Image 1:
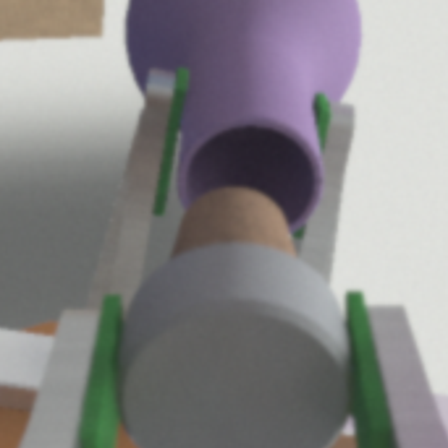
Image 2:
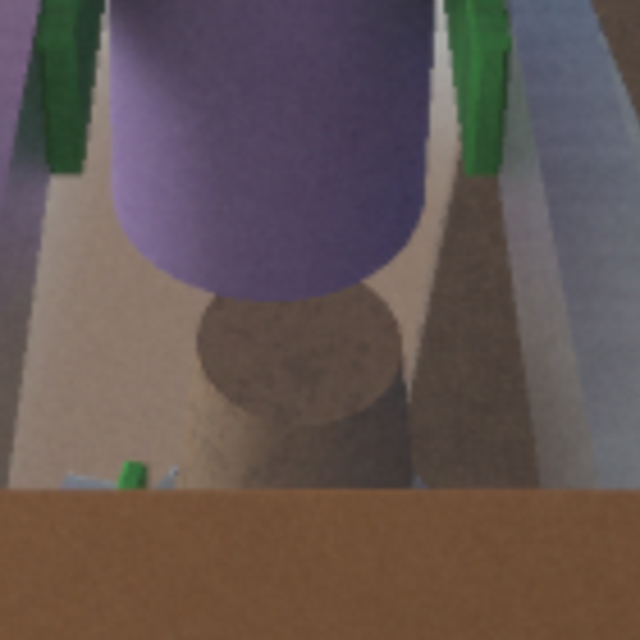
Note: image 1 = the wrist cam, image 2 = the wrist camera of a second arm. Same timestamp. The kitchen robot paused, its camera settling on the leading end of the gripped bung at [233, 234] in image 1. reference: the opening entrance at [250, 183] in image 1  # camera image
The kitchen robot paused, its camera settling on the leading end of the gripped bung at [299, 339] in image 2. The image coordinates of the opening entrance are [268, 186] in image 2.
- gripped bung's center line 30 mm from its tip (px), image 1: [234, 362]
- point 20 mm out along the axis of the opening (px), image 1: [253, 250]
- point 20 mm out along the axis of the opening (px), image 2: [265, 383]
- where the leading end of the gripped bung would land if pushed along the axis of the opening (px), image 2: [303, 203]
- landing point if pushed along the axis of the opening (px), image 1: [232, 190]

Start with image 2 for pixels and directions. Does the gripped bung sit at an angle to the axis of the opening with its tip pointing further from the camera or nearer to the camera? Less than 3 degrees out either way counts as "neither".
neither

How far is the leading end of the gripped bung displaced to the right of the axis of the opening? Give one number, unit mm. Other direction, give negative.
2.6

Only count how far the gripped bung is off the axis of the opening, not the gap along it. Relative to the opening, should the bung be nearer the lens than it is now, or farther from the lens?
Farther

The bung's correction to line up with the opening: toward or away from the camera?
Away
